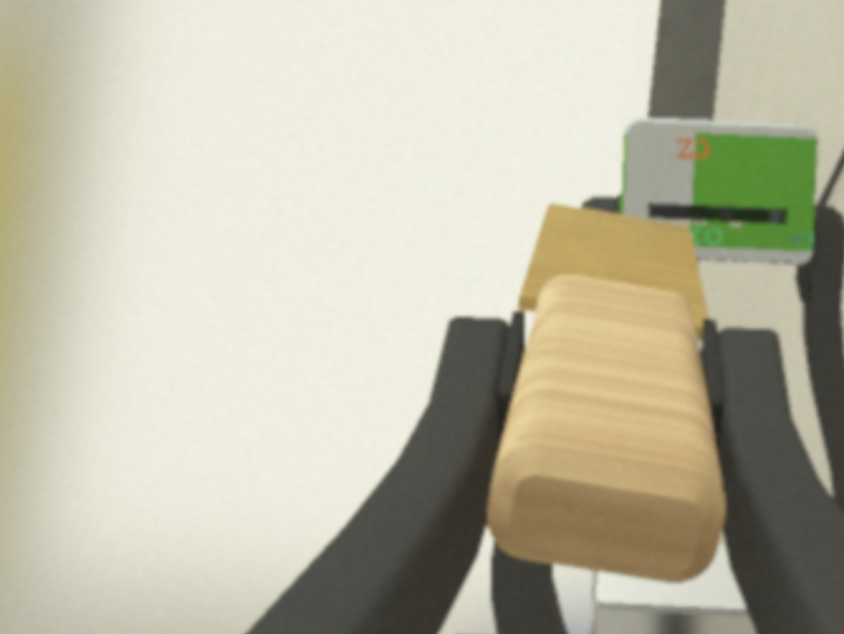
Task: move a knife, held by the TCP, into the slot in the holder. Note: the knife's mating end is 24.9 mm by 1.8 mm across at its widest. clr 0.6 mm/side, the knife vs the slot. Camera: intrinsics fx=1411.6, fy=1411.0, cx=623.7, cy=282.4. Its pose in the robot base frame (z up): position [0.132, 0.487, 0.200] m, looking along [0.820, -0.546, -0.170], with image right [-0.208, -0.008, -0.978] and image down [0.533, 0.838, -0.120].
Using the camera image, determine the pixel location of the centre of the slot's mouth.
(717, 213)

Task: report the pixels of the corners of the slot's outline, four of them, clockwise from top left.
(648, 202), (788, 208), (787, 224), (647, 218)

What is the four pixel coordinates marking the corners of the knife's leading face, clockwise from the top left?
(550, 202), (687, 226), (686, 231), (549, 207)

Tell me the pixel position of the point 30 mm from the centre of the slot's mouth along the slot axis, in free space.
(725, 212)

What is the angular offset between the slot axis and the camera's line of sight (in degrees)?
3°

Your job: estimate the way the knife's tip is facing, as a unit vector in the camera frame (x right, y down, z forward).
[0.00, -0.23, 0.97]

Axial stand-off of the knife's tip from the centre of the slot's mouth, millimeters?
Can't tell exactly when looking along the axis: roughly 0 to 28 mm. A side view would settle it.

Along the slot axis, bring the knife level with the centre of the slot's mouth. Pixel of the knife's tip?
(620, 217)

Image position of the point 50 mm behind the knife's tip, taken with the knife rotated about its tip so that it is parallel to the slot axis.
(609, 215)

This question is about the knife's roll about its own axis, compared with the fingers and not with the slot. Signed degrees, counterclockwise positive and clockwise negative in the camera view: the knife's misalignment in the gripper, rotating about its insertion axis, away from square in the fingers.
-8°

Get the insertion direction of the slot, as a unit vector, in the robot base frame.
[0.79, -0.58, -0.19]

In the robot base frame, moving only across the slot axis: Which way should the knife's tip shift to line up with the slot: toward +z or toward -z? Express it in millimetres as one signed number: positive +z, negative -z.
-17.6

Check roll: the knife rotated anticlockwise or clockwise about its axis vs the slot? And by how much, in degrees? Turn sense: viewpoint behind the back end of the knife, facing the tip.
clockwise, 8°

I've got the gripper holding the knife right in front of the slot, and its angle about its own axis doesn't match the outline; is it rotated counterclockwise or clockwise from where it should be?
It's rotated 8° clockwise from where it should be.

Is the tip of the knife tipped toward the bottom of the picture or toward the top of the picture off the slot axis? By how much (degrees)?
up, 11°

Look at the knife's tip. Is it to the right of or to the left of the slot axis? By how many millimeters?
left, 18.1 mm

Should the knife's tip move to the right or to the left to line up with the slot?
right

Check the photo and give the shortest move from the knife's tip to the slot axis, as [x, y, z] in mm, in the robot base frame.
[-4.5, -0.4, -17.6]

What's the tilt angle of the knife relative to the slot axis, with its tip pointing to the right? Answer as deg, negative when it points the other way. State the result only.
-1

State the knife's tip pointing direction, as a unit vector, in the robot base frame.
[0.67, -0.73, -0.14]

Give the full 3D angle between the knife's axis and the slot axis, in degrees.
11°
